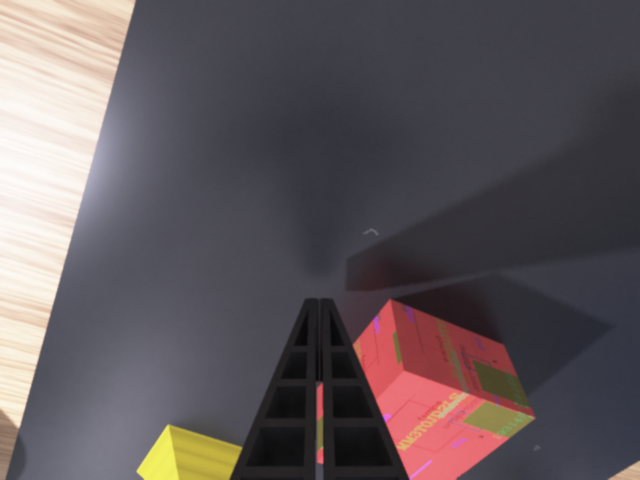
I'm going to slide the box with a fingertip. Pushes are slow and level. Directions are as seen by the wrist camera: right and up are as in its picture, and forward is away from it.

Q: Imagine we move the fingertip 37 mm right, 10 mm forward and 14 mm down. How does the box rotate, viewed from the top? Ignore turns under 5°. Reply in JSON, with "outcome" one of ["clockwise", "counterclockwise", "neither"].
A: {"outcome": "clockwise"}

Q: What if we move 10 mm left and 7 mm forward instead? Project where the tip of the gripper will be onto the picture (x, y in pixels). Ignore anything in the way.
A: (292, 311)

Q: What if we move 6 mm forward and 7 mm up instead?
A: (319, 291)

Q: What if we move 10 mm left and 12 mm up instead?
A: (292, 279)

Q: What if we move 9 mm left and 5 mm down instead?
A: (294, 329)
